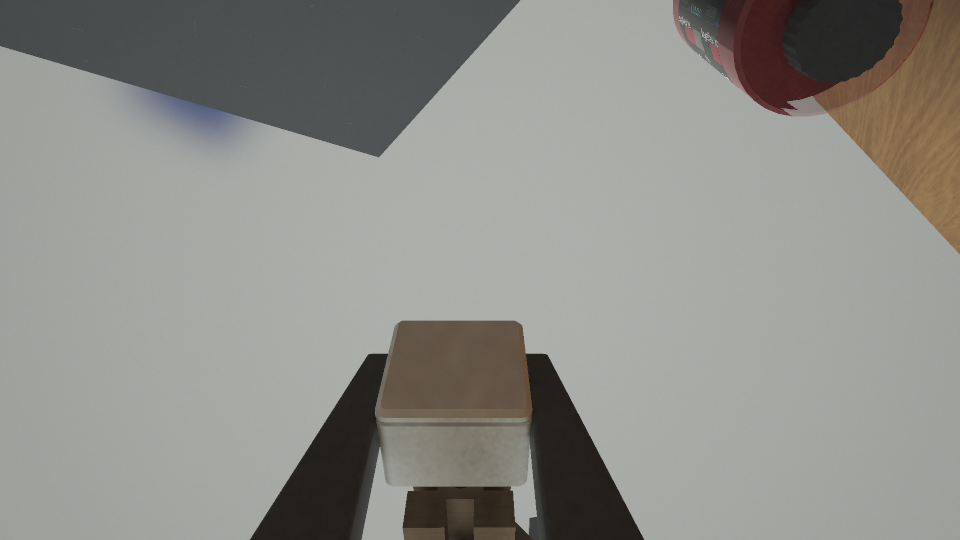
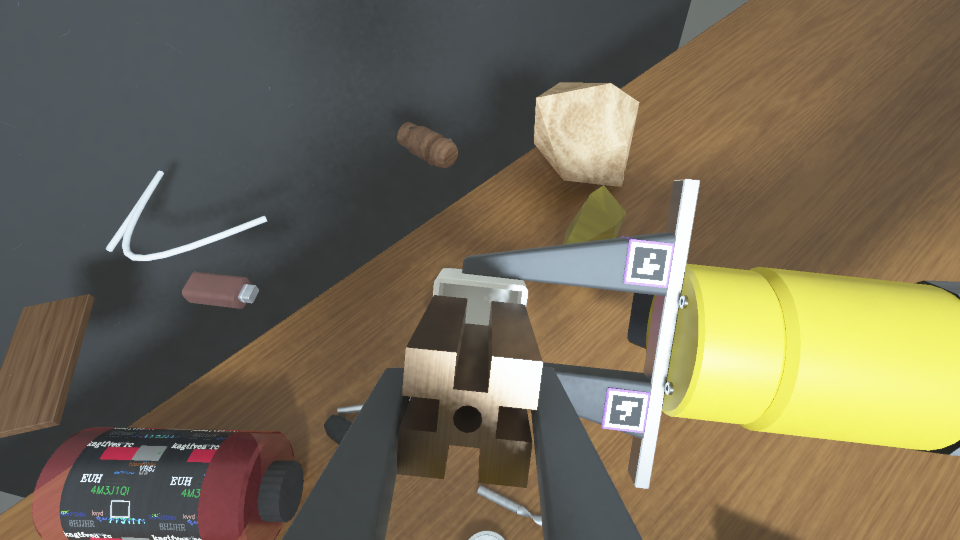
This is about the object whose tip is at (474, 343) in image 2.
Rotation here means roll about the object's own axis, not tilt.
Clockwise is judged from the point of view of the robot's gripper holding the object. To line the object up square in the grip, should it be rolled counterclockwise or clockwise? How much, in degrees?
7° counterclockwise
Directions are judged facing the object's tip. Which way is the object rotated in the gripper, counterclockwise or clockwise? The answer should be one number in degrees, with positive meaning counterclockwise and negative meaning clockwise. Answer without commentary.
7
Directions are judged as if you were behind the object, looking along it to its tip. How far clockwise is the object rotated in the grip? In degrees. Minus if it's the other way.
7
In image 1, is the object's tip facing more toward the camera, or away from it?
toward
